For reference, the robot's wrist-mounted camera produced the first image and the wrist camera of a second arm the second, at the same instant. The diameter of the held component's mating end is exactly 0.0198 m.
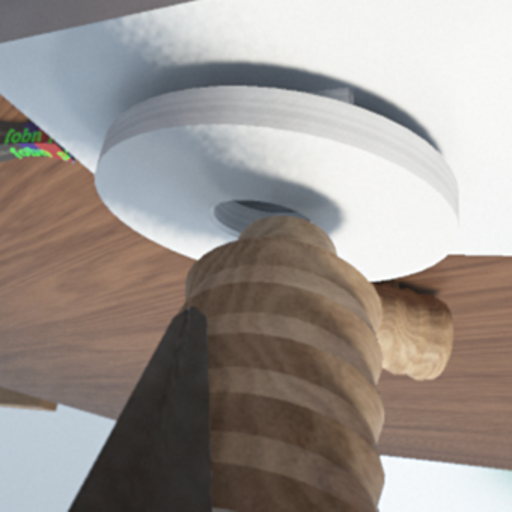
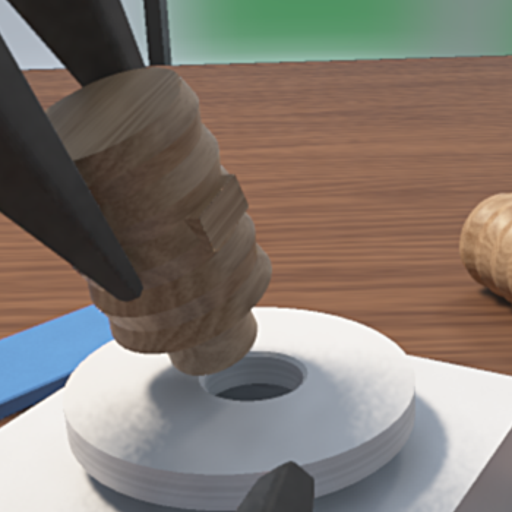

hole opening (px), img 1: (261, 224)
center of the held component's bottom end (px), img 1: (286, 249)
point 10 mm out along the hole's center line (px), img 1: (254, 269)
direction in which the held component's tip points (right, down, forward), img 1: [0.24, -0.62, 0.75]
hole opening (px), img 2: (253, 374)
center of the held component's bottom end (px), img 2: (215, 344)
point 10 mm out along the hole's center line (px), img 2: (251, 331)
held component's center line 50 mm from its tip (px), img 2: (113, 144)
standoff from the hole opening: 6.6 mm
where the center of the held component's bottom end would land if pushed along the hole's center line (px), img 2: (217, 372)
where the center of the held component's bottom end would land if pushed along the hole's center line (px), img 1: (290, 219)
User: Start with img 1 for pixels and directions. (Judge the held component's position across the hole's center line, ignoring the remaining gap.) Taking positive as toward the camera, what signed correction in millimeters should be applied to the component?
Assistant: -5.2 mm
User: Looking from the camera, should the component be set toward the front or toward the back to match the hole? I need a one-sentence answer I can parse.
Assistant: It should be set toward the back.
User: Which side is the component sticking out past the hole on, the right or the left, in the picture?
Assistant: right
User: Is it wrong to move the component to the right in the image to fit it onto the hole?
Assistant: Yes
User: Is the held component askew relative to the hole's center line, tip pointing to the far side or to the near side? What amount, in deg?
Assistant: far side, 22°
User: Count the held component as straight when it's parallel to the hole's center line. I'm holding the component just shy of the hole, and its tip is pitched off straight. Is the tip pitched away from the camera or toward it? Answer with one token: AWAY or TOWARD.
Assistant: AWAY
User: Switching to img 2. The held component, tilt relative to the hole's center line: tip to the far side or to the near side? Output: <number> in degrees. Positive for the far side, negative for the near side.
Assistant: 12
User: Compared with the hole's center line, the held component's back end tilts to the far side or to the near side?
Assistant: near side
